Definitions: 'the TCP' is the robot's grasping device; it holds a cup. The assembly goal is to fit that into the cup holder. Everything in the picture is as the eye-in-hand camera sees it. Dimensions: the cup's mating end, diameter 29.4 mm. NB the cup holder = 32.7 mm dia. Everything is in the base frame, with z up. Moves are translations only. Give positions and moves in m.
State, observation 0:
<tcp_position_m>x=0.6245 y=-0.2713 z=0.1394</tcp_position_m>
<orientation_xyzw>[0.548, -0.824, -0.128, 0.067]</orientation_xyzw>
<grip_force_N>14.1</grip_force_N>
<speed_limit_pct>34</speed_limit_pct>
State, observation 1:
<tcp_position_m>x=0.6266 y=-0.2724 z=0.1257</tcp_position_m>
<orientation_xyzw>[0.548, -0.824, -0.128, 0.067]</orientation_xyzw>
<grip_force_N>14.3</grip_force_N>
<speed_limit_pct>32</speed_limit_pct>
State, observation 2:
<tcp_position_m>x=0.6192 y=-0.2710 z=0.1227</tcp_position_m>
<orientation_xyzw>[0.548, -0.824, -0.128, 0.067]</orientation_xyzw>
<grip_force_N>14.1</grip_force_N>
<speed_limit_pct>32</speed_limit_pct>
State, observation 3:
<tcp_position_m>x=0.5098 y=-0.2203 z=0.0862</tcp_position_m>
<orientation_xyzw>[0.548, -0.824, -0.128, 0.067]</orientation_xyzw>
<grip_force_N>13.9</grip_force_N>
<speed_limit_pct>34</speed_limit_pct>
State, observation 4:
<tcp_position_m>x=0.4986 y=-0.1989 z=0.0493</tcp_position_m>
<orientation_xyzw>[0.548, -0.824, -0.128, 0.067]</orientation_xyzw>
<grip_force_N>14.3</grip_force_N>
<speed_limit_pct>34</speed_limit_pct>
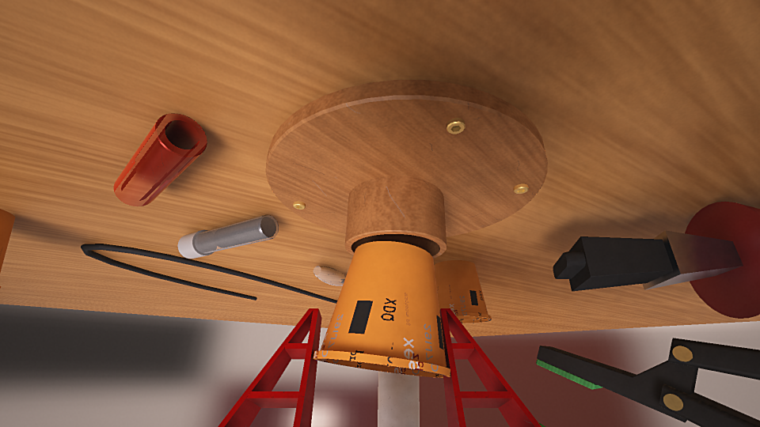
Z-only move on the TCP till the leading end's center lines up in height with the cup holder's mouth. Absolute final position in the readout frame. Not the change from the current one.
x=0.4986 y=-0.1989 z=0.0471

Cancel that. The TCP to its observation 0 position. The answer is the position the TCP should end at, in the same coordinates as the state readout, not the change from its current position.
x=0.6245 y=-0.2713 z=0.1394

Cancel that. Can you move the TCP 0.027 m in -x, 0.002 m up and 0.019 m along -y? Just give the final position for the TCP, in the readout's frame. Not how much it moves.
x=0.4716 y=-0.2179 z=0.0513
